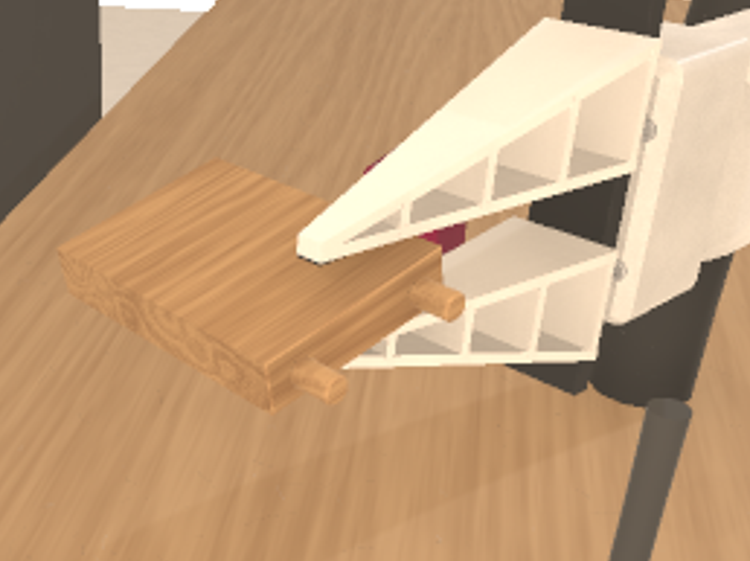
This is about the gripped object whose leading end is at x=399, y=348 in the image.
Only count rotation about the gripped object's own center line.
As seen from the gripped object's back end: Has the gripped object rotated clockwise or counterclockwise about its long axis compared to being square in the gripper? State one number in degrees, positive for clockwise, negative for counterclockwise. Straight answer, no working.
+13
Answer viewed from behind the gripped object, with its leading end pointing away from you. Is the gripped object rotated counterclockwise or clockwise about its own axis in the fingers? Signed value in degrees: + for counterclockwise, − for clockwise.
-13
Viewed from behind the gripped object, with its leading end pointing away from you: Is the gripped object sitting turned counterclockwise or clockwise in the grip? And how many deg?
clockwise, 13 degrees
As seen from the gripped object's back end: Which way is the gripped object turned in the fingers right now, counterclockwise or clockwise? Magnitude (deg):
clockwise, 13 degrees
